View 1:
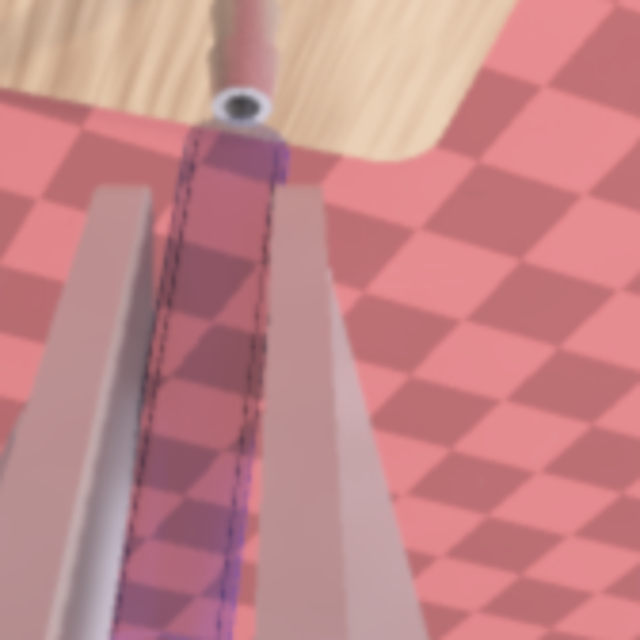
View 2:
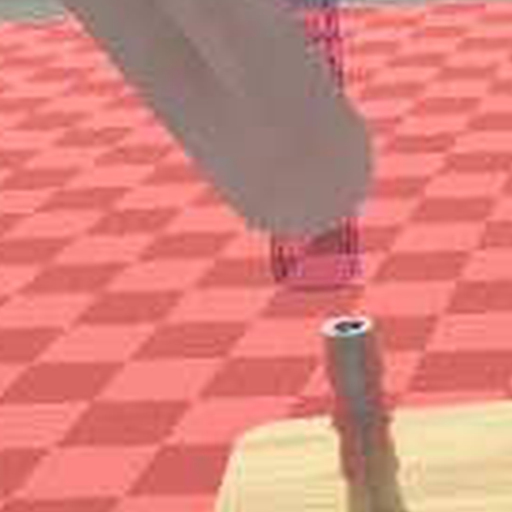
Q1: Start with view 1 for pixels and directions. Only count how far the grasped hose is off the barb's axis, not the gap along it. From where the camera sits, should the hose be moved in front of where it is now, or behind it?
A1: behind

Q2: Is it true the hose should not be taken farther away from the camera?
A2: No

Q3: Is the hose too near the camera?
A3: Yes

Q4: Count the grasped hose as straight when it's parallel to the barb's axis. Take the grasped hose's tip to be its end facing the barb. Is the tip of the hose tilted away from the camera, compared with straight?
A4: No

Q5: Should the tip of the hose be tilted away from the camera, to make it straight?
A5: Yes

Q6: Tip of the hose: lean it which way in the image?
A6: Left
